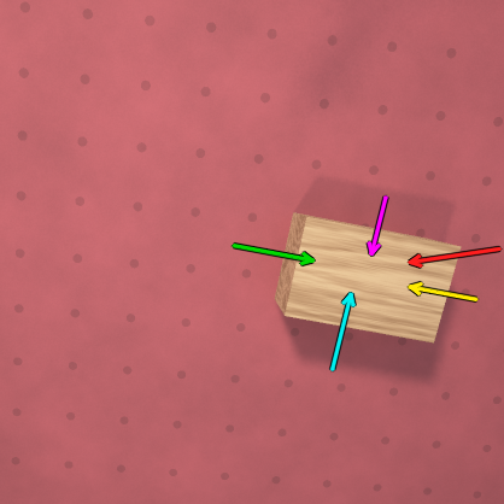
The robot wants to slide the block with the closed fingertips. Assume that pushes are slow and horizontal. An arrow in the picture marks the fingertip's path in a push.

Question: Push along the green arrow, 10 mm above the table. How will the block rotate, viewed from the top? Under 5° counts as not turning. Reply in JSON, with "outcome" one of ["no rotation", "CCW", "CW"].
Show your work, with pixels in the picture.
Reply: The push goes from (234, 245) to (312, 260).
In the picture, it goes mostly right.
The center of mass is at (360, 274). Projected to the push's height, it's at (355, 271).
The push's line passes through the center of mass.
Pushing right, through the center of mass, slides it with almost no turn.
Answer: {"outcome": "no rotation"}
